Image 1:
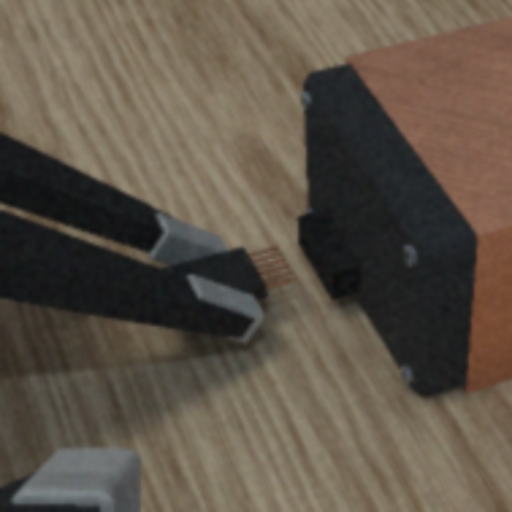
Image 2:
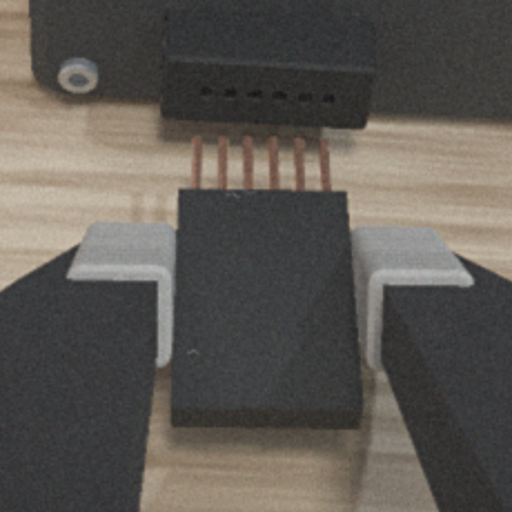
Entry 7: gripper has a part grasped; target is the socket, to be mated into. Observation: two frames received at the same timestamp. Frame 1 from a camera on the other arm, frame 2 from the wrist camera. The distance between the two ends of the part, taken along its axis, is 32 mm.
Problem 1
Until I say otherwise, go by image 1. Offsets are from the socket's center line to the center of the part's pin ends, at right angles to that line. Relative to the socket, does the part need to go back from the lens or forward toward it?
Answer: Forward toward the lens, 1 mm.

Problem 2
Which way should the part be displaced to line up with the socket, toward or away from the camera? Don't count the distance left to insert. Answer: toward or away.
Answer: toward
